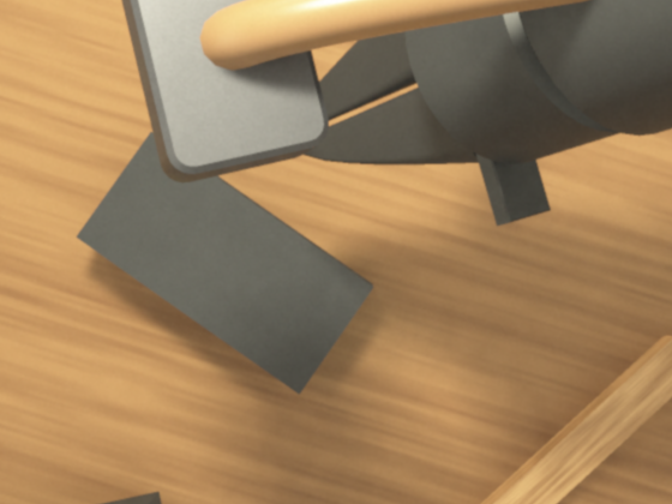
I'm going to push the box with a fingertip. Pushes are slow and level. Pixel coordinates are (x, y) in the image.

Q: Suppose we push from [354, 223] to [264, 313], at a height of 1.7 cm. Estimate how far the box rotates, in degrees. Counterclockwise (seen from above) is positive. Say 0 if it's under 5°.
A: -30
